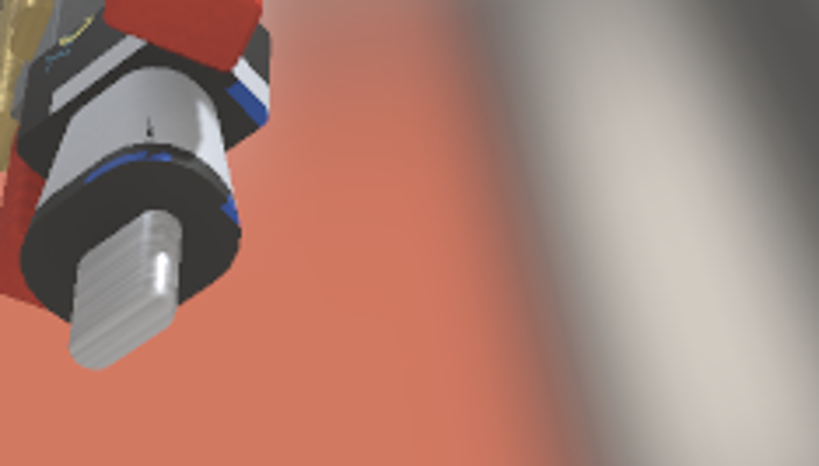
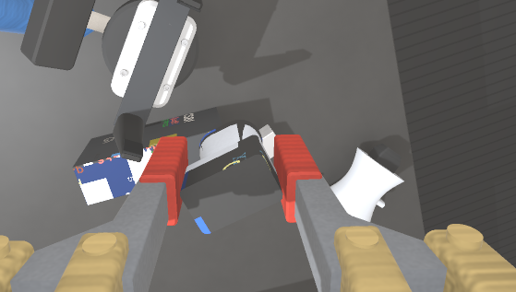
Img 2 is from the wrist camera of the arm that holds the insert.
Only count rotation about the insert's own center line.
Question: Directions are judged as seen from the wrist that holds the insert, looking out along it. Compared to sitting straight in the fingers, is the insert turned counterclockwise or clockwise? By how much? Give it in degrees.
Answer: 26 deg counterclockwise

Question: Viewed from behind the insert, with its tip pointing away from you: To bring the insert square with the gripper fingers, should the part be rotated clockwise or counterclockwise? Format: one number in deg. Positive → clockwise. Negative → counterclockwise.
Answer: 26

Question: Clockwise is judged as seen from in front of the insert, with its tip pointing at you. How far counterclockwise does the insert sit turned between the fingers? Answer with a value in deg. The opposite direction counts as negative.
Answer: -26
